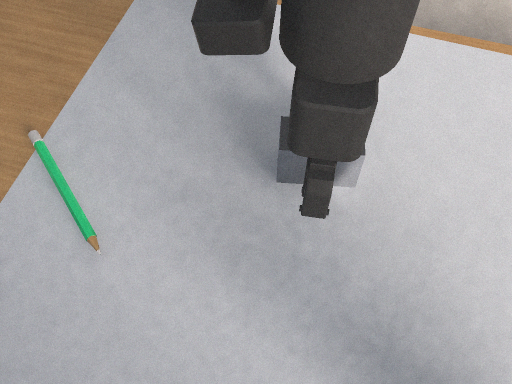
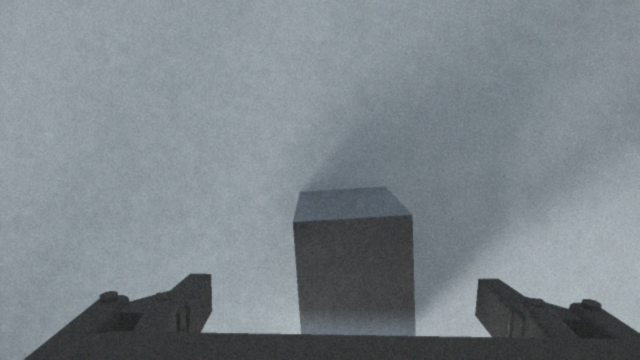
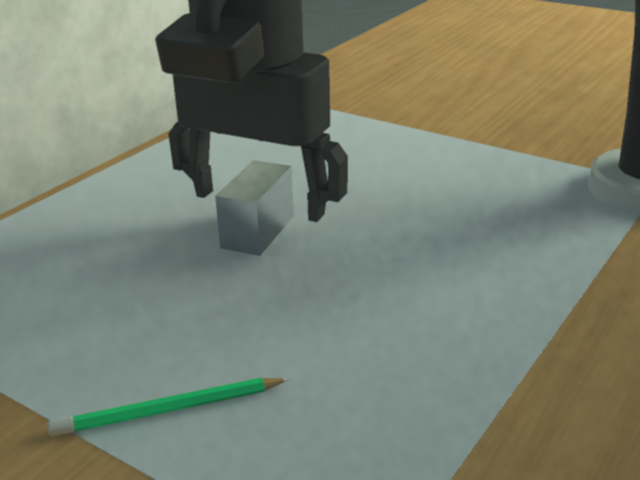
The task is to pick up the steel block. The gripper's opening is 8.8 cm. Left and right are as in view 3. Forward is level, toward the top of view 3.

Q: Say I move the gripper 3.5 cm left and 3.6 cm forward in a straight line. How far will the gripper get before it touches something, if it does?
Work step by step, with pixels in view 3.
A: Path of the gripper's tip: (259, 205) to (218, 184)
Height above the table: 2.3 cm to 2.3 cm
After 3.4 cm, a finger hits the steel block at (276, 180).
Answer: About 3.4 cm
